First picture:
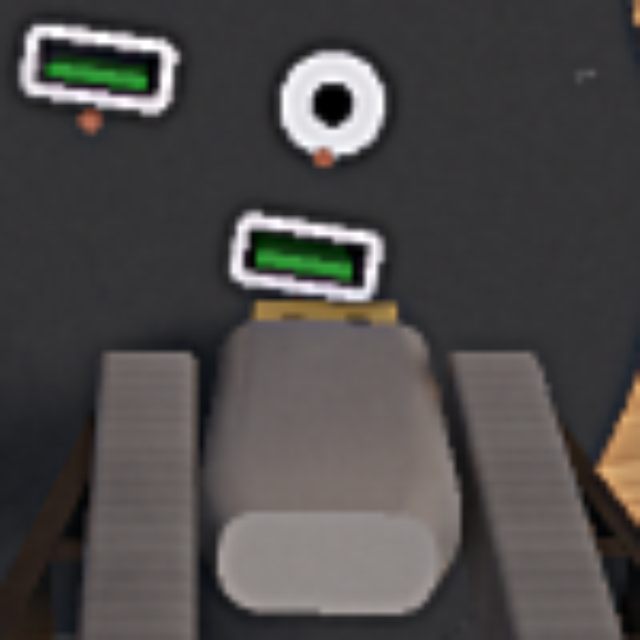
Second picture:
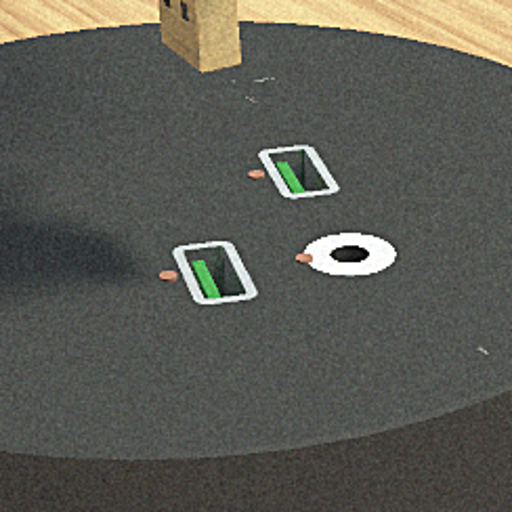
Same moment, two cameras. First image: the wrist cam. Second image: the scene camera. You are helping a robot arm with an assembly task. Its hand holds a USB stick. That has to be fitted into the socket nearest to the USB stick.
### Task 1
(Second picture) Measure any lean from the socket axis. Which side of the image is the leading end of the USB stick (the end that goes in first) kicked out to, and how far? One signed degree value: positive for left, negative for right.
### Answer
-4°
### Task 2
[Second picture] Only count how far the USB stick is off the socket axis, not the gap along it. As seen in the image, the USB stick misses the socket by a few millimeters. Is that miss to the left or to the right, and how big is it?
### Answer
To the left, 0.8 mm
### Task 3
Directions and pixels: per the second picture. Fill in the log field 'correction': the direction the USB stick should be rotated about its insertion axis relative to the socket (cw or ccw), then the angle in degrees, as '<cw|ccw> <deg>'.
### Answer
cw 9
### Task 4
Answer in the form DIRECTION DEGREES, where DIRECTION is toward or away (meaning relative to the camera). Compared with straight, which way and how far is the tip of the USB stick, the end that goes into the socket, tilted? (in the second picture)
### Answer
toward 3
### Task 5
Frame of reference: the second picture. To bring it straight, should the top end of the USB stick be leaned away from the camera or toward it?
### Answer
Lean it 3 degrees toward the camera.
